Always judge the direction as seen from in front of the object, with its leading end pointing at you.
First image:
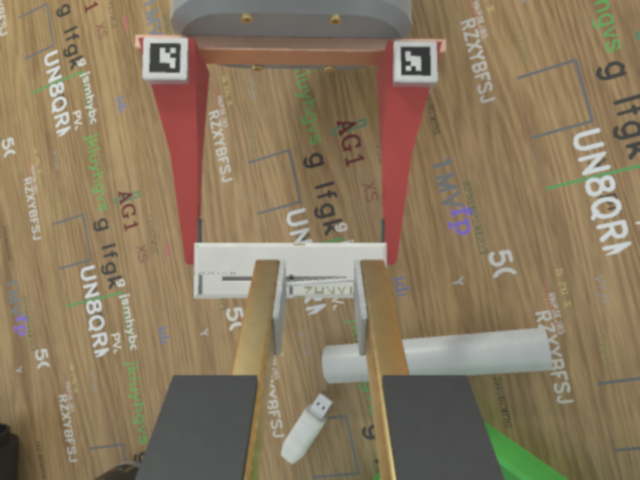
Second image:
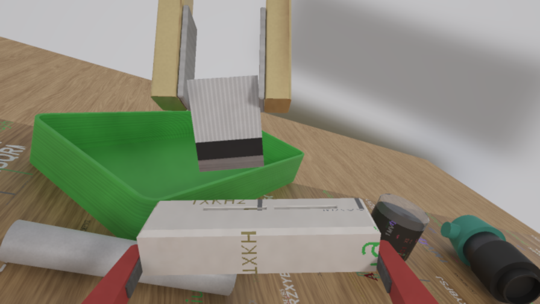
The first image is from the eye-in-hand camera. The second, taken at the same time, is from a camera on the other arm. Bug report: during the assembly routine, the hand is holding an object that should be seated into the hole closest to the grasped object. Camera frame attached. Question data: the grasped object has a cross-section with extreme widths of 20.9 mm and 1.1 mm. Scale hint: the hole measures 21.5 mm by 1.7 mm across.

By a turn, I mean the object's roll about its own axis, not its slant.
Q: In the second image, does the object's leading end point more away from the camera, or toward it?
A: Away
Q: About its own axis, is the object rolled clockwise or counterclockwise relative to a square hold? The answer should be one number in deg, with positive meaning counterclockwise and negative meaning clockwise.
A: -3.9
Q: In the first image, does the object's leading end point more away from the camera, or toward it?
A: Away
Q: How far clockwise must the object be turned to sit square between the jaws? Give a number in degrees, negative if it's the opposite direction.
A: -3.9
